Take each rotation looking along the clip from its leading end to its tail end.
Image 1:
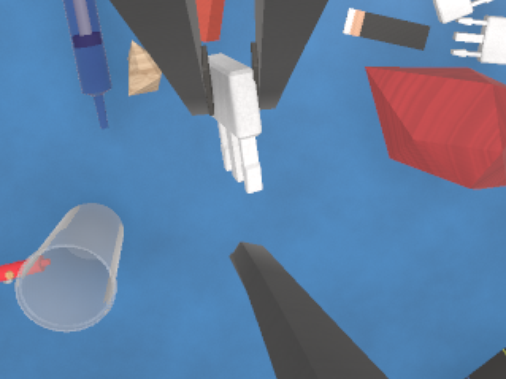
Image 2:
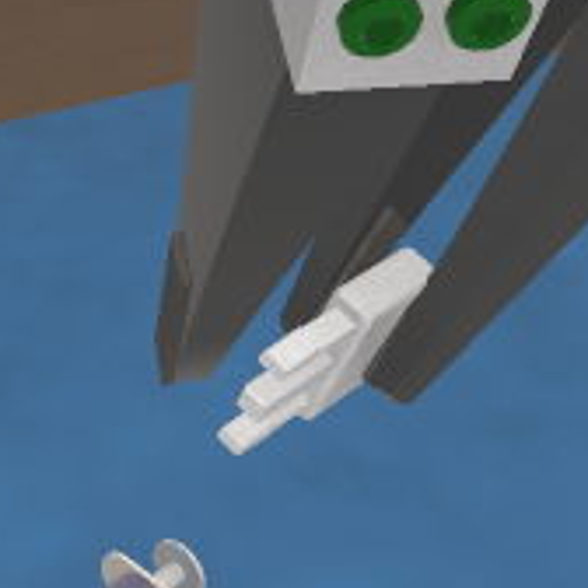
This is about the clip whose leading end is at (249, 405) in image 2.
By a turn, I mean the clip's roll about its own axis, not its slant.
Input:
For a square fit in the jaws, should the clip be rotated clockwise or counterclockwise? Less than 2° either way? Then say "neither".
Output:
Counterclockwise
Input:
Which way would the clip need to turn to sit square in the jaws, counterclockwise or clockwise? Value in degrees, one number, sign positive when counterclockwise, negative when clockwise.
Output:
+18
